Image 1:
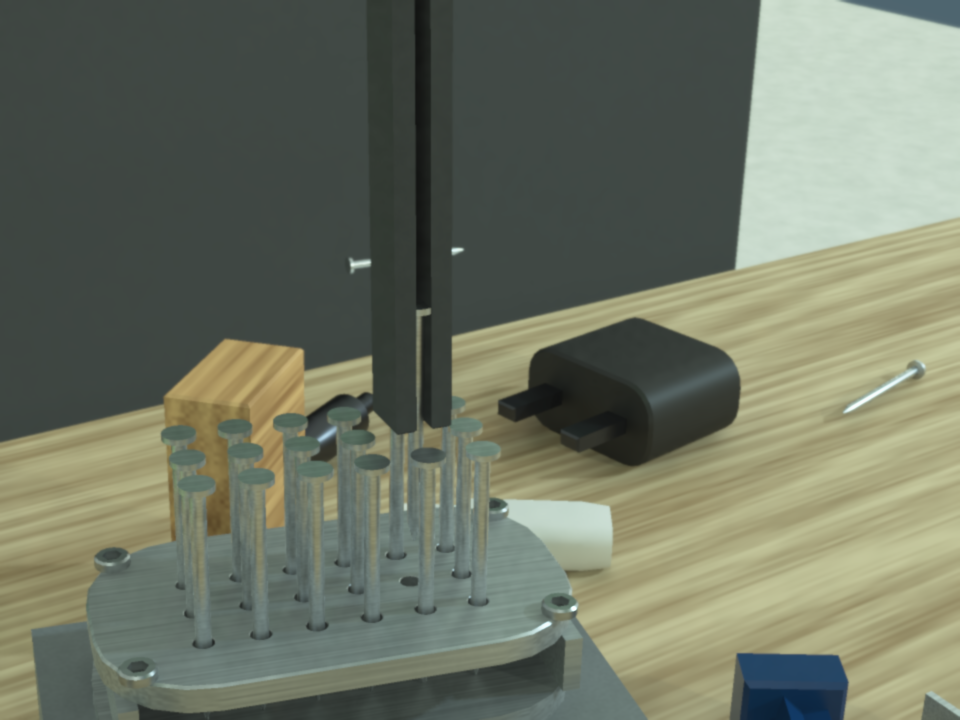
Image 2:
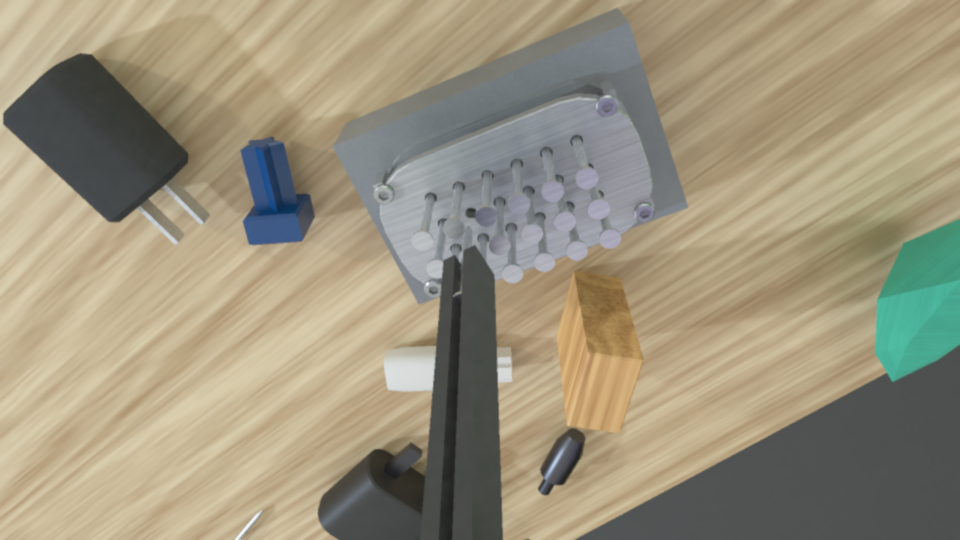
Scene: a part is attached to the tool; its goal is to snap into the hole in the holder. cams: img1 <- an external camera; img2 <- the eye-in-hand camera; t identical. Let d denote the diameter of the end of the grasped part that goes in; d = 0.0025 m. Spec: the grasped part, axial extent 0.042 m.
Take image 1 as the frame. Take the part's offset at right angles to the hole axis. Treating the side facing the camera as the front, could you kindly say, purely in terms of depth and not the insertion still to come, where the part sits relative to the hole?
Behind it

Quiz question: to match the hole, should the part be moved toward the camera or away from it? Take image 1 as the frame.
Toward it

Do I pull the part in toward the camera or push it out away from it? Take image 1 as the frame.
Pull it in toward the camera, 0.6 mm.
